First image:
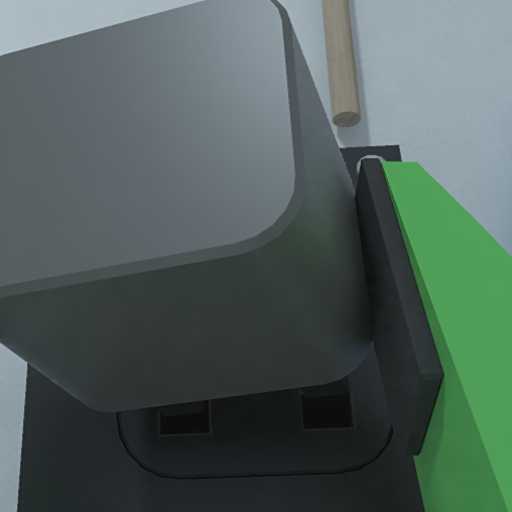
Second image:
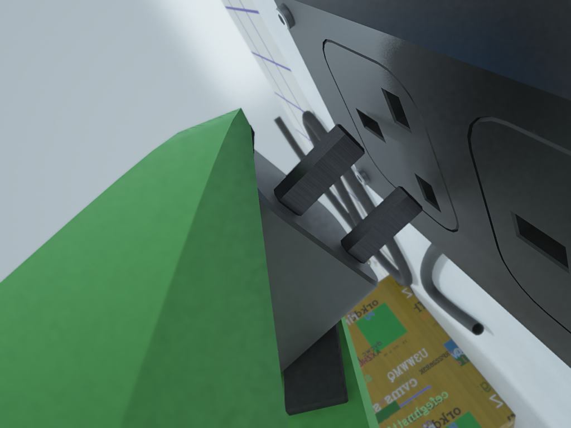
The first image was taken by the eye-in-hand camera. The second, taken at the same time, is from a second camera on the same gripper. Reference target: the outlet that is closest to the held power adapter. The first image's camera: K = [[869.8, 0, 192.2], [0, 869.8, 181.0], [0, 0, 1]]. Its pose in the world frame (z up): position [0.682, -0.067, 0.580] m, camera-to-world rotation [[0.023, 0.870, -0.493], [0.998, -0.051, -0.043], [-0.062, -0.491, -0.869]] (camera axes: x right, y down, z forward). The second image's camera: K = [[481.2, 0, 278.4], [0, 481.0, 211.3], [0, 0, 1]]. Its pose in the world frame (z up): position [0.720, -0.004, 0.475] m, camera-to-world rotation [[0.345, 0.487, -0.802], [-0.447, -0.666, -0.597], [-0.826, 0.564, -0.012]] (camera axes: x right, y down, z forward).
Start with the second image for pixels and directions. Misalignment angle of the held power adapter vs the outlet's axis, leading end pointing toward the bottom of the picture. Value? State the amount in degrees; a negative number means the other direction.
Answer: -10
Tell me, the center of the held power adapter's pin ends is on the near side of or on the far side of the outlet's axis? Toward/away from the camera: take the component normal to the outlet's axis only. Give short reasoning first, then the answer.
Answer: The second image: leading end at (364, 148), outlet at (387, 137)
The first image: leading end at (252, 333), outlet at (252, 353)
Let g be the gap along the axis, d the offset away from the second image's camera, and s the offset downward in the second image
s ≈ -0.9 mm
In the second image it looks 5.4 mm out along the axis: 0.96 g + 0.28 d = 5.4
In the first image it looks 2.9 mm out along the axis: 0.31 g + 0.74 d - 0.6 s = 2.9
Solving: g = 5.3 mm, d = 0.9 mm
Final answer: Far side
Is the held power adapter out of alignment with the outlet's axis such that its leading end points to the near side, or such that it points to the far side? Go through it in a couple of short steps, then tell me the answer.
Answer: If it were straight, the held power adapter would be seen about 77° from end-on
It's seen about 90° from end-on
Its back end leans 90 - 77 = 13° to the far side, so its leading end points to the near side
Final answer: Near side
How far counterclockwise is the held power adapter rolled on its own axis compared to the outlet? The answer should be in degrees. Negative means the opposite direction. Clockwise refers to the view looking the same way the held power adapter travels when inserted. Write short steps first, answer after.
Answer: Across its leading end, its midline runs from (324, 108) to (398, 182)
Matched to the outlet, that would run from (324, 108) to (398, 182)
So it's rolled about 0°
Final answer: 0
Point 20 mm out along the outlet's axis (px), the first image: (251, 307)
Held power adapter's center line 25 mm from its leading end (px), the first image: (197, 261)
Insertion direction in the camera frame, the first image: [0.06, 0.49, 0.87]
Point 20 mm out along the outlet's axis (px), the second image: (310, 189)
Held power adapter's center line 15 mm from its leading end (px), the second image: (315, 196)
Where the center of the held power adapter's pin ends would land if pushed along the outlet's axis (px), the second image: (384, 134)
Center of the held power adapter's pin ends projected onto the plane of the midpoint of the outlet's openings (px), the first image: (252, 345)
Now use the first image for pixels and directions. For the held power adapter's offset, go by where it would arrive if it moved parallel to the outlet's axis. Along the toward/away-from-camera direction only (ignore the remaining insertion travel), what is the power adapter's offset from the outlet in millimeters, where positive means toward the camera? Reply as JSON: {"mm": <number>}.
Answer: {"mm": -1.4}
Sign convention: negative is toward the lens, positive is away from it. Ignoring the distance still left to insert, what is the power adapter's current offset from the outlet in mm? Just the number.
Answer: 1.4
